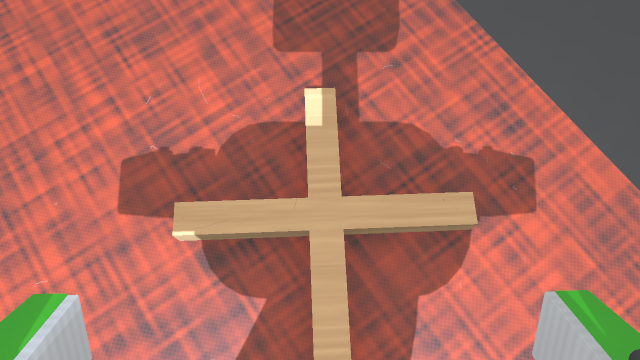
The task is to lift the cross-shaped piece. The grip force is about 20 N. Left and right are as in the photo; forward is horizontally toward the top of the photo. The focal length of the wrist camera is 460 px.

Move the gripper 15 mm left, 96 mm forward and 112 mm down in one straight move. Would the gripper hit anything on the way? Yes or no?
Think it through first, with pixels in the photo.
Path of the gripper's tip: (313, 324) to (285, 139)
Height above the table: 137 mm to 25 mm
Nothing is in the way.
Answer: No
